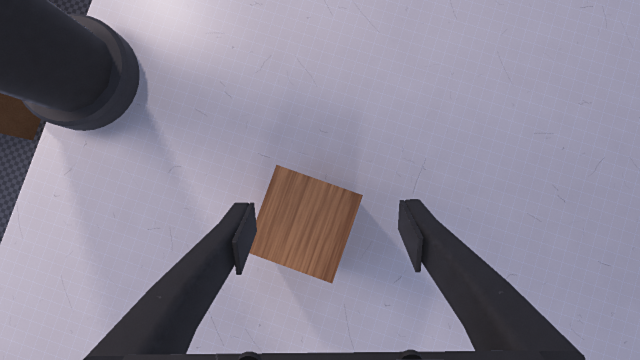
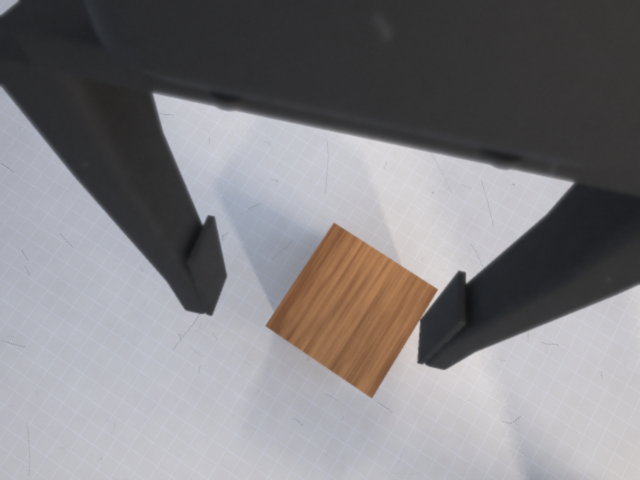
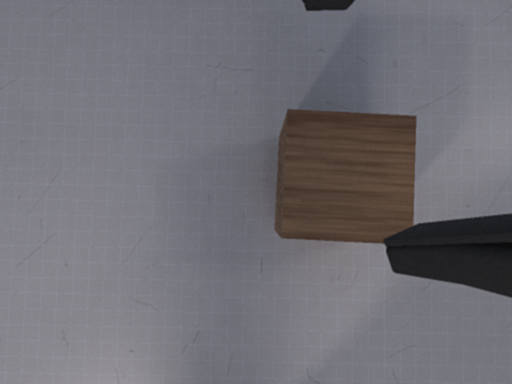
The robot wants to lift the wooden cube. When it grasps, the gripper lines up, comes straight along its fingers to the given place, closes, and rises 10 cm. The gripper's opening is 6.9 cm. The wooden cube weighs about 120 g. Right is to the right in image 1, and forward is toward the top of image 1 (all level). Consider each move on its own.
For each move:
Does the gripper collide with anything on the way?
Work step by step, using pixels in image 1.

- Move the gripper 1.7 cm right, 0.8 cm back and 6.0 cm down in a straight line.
Path of the gripper's tip: (326, 215) to (353, 225)
Height above the table: 11.0 cm to 5.0 cm
After 5.1 cm, a finger hits the wooden cube at (288, 236).
Answer: Yes.

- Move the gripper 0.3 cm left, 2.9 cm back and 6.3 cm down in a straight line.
Path of the gripper's tip: (326, 215) to (322, 256)
Height above the table: 11.0 cm to 4.6 cm
After 5.3 cm, a finger hits the wooden cube at (267, 260).
Answer: Yes.
